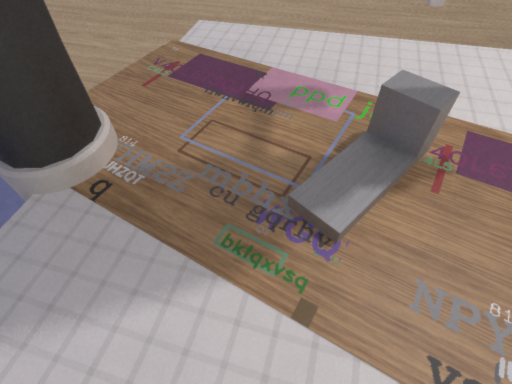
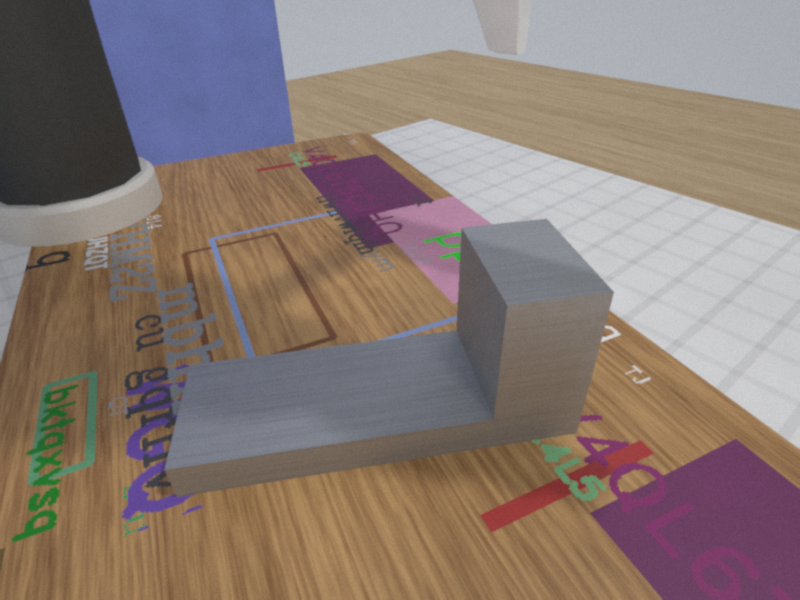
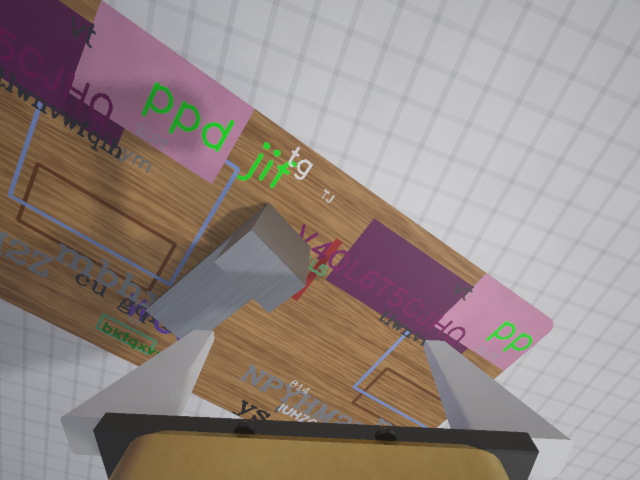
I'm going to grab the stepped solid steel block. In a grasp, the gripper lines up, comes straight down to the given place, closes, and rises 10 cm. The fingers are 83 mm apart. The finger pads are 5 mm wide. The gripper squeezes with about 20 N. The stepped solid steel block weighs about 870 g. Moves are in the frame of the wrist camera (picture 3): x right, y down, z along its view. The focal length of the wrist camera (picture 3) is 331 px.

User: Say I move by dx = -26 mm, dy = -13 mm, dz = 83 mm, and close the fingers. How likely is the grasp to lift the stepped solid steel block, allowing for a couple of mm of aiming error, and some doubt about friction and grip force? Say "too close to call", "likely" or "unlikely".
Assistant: unlikely

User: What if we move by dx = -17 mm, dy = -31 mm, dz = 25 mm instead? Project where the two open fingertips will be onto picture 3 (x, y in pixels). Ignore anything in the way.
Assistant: (194, 254) and (370, 262)

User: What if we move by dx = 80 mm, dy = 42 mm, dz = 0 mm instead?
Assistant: (417, 440) and (628, 450)
